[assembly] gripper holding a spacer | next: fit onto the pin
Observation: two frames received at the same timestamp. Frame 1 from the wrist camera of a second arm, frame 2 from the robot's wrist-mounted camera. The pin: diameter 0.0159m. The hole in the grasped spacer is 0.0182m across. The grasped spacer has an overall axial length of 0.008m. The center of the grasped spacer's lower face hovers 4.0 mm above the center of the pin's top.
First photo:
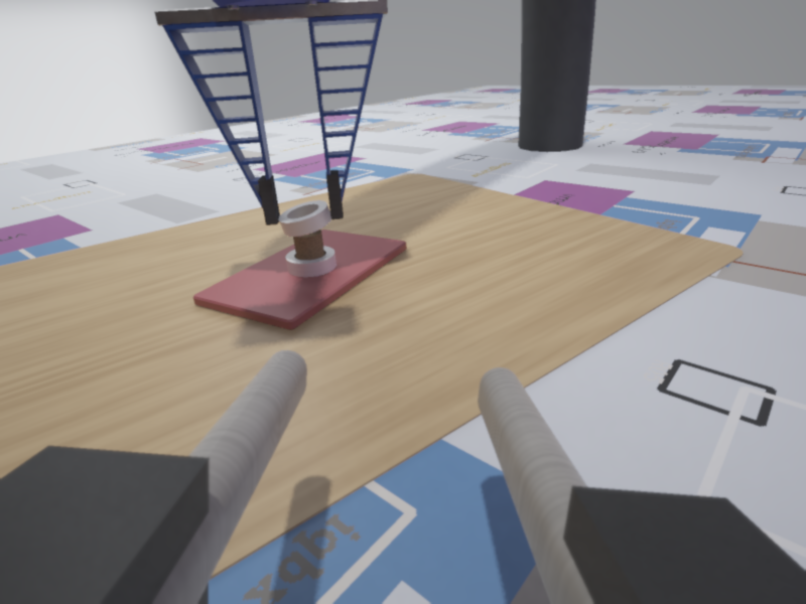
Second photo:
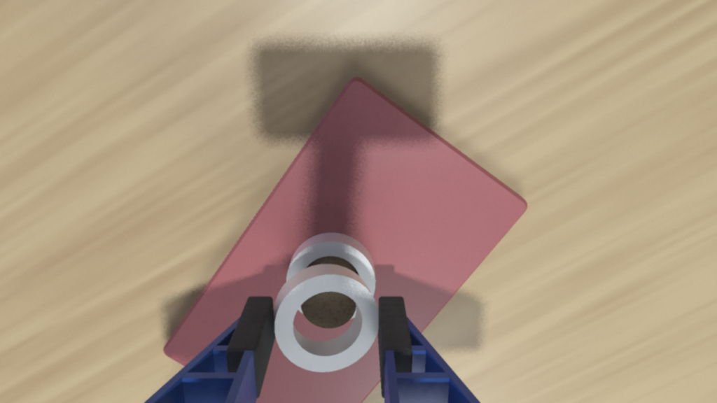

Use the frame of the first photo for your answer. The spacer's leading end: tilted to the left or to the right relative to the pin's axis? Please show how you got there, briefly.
Leading end at (308, 225)
10 mm back along its center line: (301, 208)
If it were straight, that would be at (305, 207)
The difference has a component of 3.8 px to the left
At about 1.89 px/mm, that's 3.8 / 1.89 = 2.0 mm
Its back end leans asin(2.0 / 10) = 12° that way, so its leading end points to the right
Answer: right

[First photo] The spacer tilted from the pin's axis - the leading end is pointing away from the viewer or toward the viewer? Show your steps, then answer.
If it were straight, the spacer would be seen about 73° from end-on
It's seen about 71° from end-on
Its back end leans 73 - 71 = 2° toward the viewer, so its leading end points away from the viewer
Answer: away
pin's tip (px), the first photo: (307, 232)
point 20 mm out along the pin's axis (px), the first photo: (301, 196)
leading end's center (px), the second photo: (323, 310)
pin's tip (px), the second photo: (328, 303)
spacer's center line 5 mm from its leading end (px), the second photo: (326, 318)
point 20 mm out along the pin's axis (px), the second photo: (323, 342)
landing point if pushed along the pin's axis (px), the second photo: (324, 303)
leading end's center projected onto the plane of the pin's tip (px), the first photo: (309, 232)
